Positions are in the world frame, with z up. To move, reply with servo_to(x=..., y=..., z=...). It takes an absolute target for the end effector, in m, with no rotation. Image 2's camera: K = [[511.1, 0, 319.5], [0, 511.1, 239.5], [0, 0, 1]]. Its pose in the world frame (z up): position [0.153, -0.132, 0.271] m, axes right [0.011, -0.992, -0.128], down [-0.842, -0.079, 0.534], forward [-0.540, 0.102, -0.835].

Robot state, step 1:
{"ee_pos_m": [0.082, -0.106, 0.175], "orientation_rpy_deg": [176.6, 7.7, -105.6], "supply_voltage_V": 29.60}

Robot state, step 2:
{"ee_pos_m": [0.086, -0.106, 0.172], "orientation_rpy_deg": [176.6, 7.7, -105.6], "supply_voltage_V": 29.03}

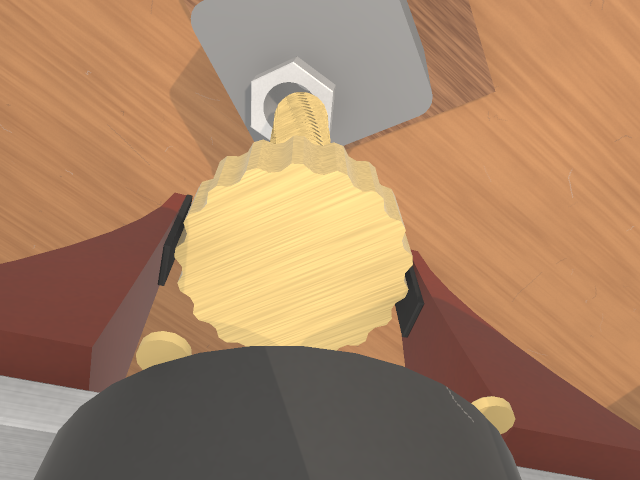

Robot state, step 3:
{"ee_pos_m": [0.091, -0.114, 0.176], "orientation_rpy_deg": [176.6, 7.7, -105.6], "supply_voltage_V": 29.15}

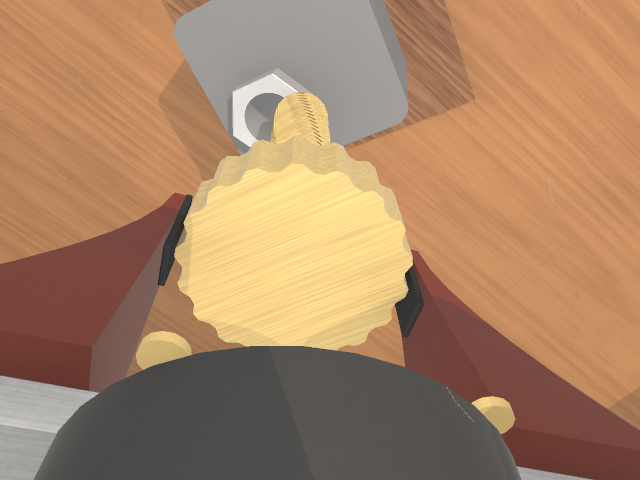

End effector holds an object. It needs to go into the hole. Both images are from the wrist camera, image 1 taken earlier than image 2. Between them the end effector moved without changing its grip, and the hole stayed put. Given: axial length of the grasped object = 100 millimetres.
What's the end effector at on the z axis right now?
0.176 m
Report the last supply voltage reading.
29.15 V
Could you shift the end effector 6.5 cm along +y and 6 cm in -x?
servo_to(x=0.031, y=-0.049, z=0.176)
